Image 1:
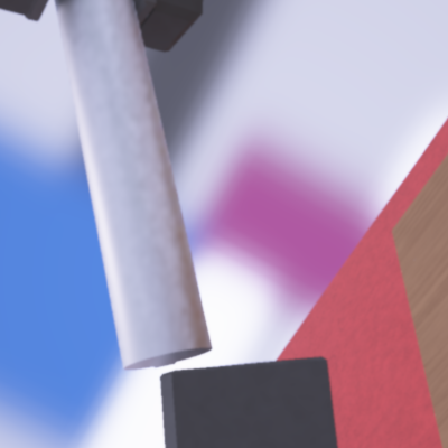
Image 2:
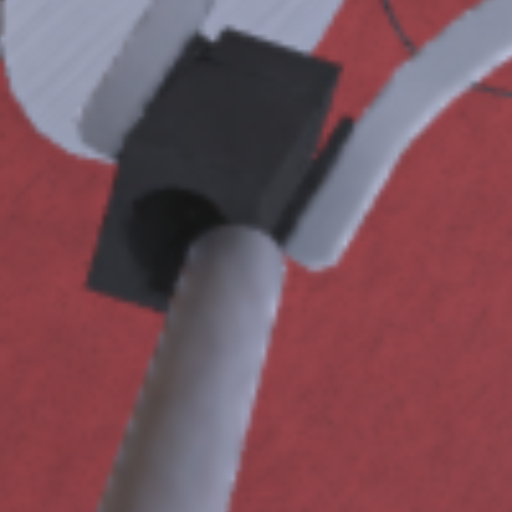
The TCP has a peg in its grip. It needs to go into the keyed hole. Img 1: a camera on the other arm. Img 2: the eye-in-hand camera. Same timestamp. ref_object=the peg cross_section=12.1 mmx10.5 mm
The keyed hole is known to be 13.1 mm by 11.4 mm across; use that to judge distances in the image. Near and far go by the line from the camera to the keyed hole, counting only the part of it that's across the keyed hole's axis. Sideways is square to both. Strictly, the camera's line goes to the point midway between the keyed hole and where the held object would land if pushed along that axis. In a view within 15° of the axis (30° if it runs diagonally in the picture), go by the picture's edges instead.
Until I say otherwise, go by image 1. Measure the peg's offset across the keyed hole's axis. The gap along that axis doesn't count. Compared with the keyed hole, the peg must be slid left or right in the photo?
Right
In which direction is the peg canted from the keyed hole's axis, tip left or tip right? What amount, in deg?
right, 7.8 deg
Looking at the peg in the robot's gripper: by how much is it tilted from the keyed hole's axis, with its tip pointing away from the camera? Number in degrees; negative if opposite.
-4.4
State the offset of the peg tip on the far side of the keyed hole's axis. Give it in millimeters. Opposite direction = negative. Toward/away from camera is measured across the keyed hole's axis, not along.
-0.8
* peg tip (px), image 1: (169, 359)
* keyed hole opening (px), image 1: (232, 365)
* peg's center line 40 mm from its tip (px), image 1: (106, 62)
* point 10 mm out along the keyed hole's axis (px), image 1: (224, 281)
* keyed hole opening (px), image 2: (174, 237)
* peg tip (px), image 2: (236, 266)
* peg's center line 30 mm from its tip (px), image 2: (180, 451)
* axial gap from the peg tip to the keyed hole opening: 1.4 mm
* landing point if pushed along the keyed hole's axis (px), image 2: (239, 260)
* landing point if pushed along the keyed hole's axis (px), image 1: (169, 371)
